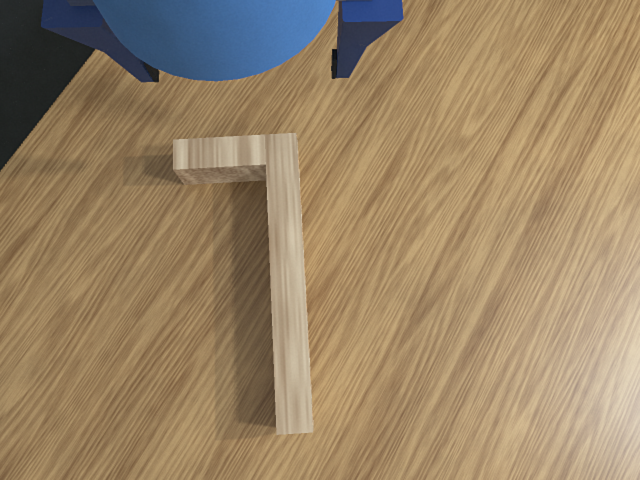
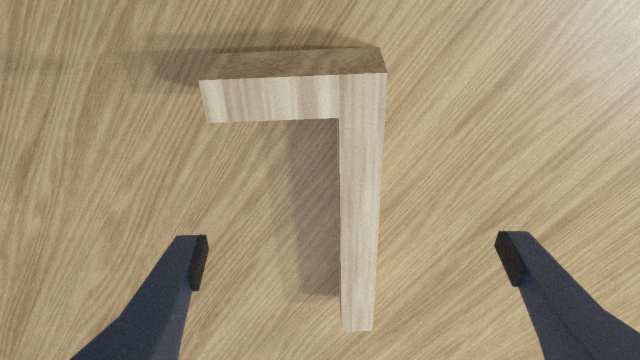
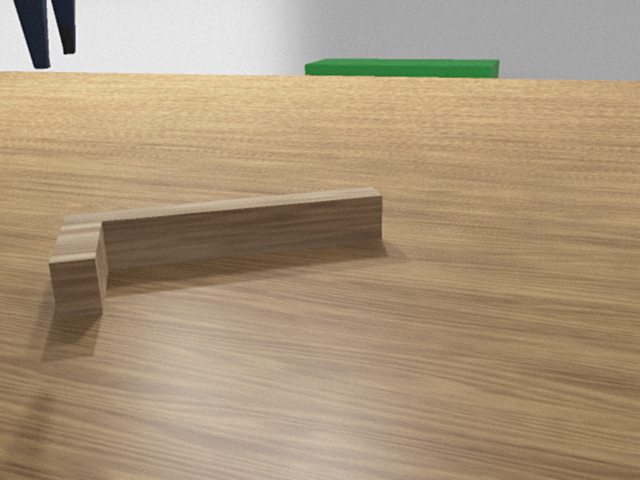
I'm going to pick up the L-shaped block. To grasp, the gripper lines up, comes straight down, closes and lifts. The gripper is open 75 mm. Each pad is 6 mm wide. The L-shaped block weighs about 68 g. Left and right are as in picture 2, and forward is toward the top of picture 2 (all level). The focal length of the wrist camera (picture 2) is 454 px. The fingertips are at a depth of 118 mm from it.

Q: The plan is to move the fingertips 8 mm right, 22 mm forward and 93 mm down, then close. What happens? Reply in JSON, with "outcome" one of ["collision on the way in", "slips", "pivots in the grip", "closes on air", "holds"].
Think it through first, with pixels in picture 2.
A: Open fingertips: (262, 30) and (452, 29)
Their height above the table: 13 mm
Way in: clear.
Between the pads: nothing. They close 9 mm to the side of it.
Answer: {"outcome": "closes on air"}
